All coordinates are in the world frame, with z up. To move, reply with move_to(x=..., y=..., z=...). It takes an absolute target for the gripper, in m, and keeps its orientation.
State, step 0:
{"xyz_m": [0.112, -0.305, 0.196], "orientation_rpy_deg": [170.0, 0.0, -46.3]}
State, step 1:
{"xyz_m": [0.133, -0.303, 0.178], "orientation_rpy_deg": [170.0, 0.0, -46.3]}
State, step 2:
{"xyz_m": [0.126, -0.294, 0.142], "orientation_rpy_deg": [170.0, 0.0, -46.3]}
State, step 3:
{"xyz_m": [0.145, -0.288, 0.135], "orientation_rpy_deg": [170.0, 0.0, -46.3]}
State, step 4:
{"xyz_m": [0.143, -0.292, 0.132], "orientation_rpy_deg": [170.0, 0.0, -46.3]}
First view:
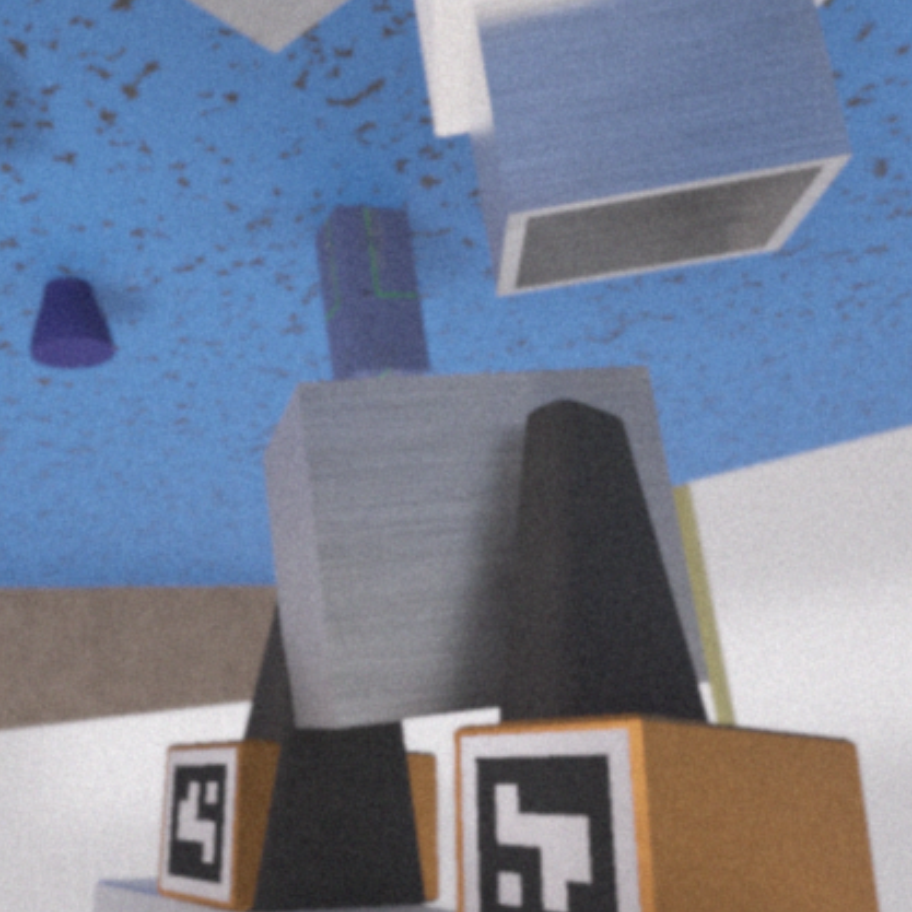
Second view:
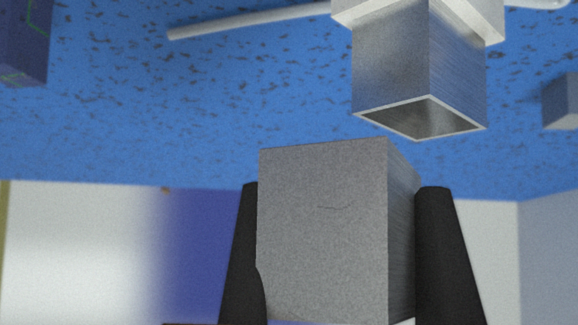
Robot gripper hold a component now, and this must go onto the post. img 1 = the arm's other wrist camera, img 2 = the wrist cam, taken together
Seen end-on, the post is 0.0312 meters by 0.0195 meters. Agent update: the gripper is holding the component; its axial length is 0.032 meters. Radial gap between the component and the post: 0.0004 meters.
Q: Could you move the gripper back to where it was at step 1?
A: move_to(x=0.133, y=-0.303, z=0.178)

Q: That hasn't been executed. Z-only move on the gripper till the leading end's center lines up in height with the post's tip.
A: move_to(x=0.143, y=-0.292, z=0.118)

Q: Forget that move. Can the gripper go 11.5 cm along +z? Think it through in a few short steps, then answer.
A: Now at [0.143, -0.292, 0.132]
Move by [0.000, 0.000, 0.115]
x: 0.143 + 0.000 = 0.143
y: -0.292 + 0.000 = -0.292
z: 0.132 + 0.115 = 0.247
Answer: move_to(x=0.143, y=-0.292, z=0.247)

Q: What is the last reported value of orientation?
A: [170.0, 0.0, -46.3]
